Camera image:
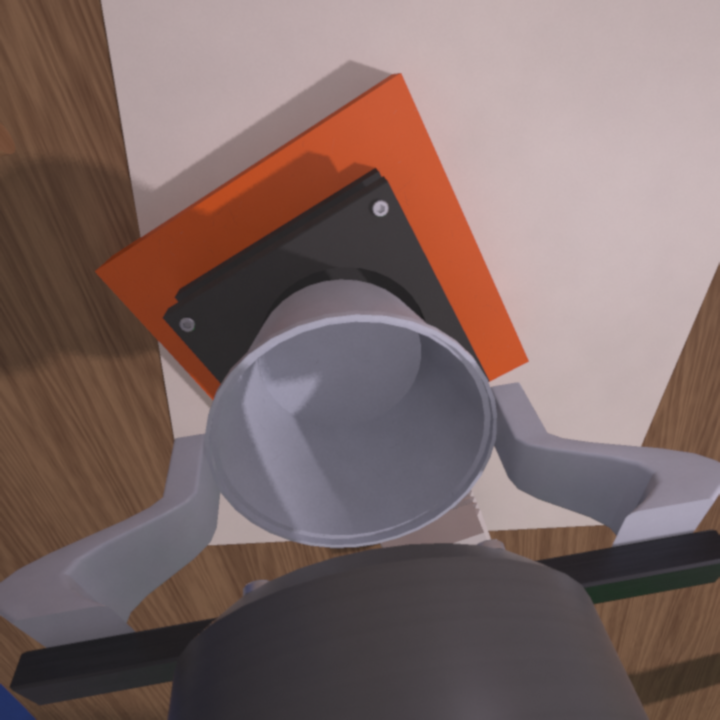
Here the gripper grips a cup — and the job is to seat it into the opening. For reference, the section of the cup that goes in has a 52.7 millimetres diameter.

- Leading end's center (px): [341, 359]
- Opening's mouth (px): [344, 348]
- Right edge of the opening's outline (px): [427, 335]
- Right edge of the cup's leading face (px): [423, 345]
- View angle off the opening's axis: 28°
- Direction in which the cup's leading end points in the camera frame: [-0.11, -0.49, 0.86]
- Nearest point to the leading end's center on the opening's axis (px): [347, 363]
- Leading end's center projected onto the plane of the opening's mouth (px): [339, 344]
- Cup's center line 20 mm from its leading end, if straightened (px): [346, 394]
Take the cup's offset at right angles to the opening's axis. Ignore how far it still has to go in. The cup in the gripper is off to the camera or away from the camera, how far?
To the camera, 2 mm.
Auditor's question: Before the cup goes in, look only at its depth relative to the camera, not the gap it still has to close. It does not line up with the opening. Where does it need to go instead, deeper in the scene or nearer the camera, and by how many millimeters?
Deeper in the scene, 2 mm
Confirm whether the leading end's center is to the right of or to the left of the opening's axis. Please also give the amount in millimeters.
Left, 2 mm
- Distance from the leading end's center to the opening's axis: 3 mm
